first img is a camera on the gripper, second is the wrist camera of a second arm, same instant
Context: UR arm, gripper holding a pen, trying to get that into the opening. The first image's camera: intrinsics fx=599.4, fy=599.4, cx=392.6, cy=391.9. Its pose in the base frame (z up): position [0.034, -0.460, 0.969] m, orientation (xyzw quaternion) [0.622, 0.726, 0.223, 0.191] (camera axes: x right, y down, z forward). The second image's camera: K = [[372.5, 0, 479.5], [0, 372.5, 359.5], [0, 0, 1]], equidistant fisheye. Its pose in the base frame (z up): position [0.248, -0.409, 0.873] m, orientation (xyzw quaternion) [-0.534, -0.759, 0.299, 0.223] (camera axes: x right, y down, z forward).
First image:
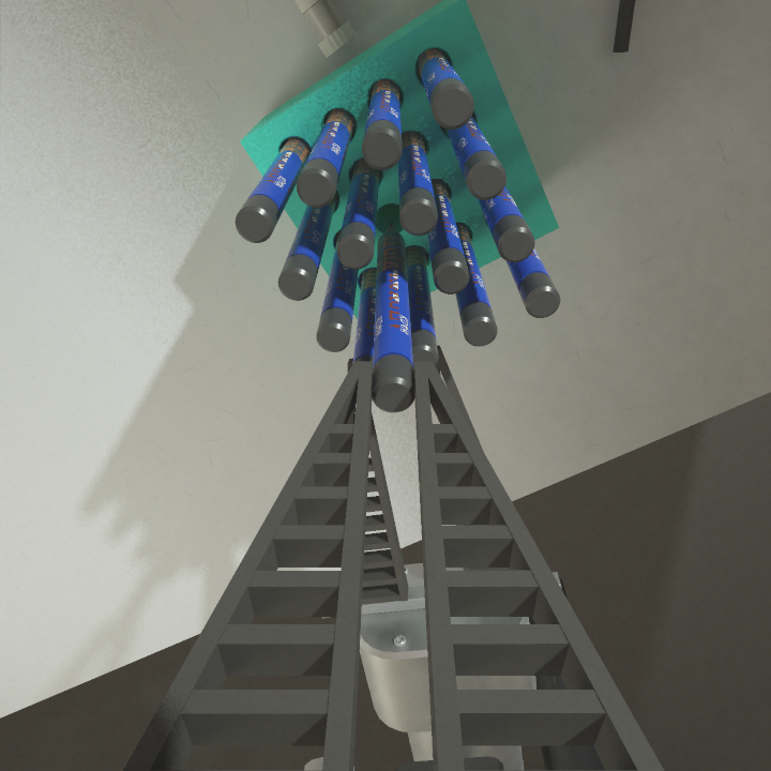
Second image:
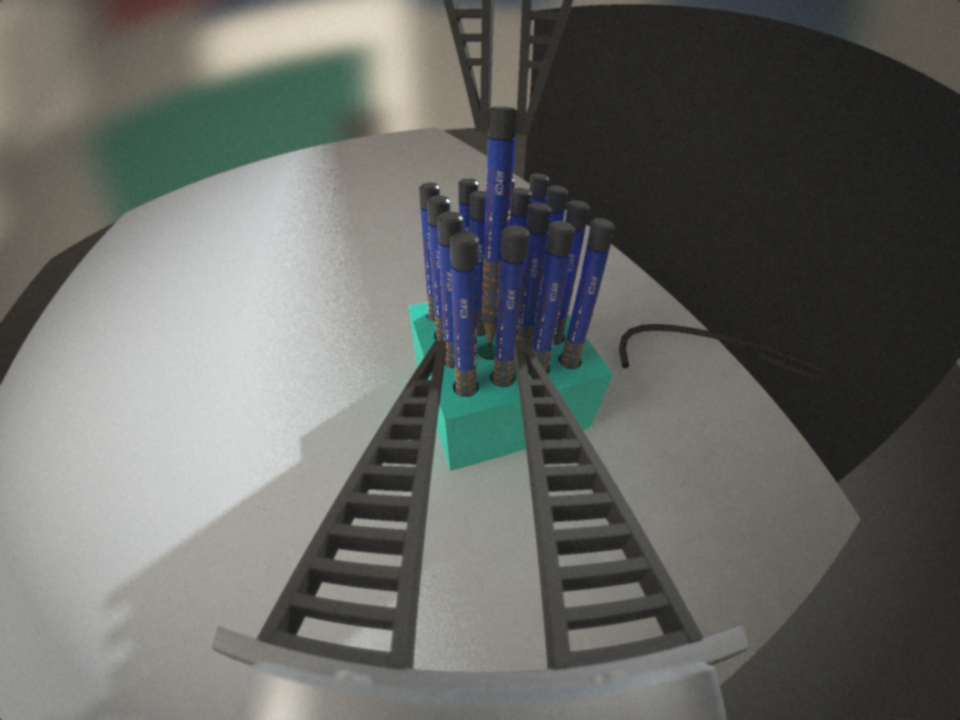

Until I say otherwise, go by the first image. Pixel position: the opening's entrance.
(391, 219)

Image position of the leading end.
(391, 225)

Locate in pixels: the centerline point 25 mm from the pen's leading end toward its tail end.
(391, 248)

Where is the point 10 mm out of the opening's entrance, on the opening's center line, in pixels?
(391, 227)

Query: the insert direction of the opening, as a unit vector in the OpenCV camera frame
[0.00, -0.56, 0.83]

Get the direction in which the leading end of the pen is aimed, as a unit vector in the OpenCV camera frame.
[-0.01, -0.56, 0.83]

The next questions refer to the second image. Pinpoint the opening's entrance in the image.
(489, 351)

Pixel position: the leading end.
(489, 347)

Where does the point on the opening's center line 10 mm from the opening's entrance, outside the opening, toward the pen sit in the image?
(490, 337)

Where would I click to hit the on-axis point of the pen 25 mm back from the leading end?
(492, 311)

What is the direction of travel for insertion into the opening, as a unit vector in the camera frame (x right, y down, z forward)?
[-0.02, 0.69, 0.72]

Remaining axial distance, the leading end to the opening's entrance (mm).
4 mm

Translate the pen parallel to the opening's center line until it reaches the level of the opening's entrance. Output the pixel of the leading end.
(489, 352)

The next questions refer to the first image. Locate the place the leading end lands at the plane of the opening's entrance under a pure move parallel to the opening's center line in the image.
(391, 222)

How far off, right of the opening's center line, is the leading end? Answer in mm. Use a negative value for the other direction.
0

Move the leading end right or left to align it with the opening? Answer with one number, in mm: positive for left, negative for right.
0

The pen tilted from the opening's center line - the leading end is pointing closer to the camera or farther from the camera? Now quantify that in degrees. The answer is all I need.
0.0 deg

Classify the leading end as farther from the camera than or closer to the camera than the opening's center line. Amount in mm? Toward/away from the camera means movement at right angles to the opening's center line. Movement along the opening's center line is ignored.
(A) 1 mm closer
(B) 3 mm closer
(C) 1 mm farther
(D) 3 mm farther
C

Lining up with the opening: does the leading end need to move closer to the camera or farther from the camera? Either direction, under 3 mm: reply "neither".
neither
